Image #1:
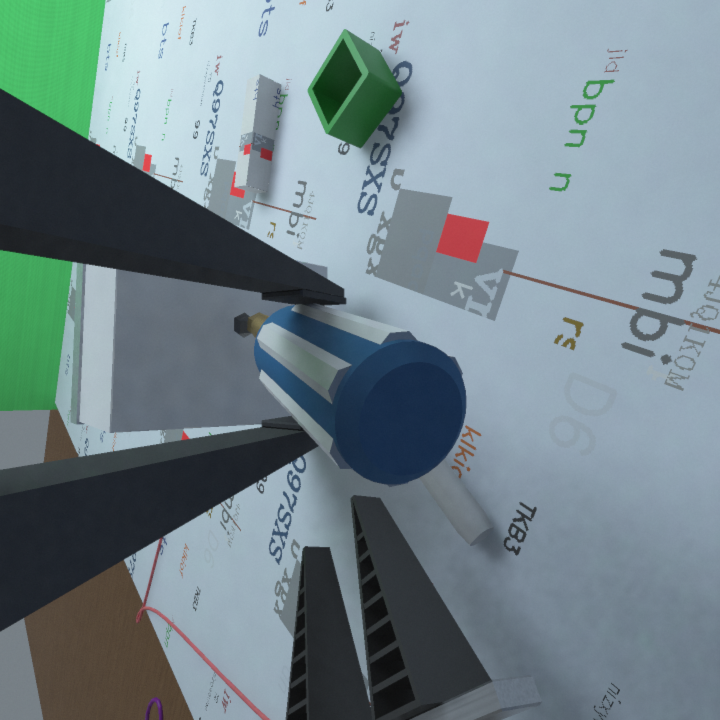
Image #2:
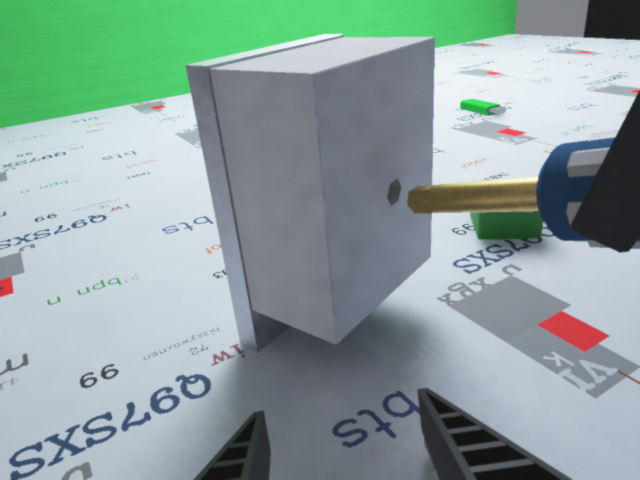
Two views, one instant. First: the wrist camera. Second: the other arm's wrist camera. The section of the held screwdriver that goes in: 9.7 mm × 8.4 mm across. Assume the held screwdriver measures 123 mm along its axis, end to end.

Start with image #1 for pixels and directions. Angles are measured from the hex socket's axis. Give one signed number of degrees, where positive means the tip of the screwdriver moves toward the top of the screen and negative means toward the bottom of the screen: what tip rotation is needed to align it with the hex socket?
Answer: -8.7
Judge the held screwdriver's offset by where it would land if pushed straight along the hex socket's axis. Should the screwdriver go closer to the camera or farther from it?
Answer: Closer
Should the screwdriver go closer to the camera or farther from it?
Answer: Closer
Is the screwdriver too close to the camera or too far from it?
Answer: Too far
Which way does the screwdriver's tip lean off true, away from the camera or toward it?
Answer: Away
